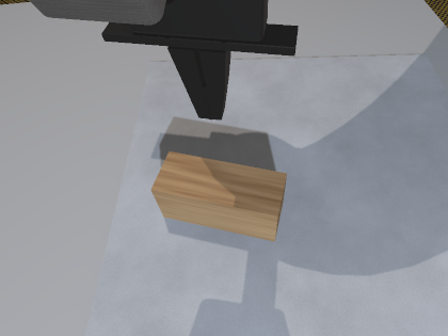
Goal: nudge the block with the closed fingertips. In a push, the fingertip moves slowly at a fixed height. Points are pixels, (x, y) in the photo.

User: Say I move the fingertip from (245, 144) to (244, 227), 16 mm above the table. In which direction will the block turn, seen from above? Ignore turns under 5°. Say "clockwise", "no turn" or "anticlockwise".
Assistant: clockwise
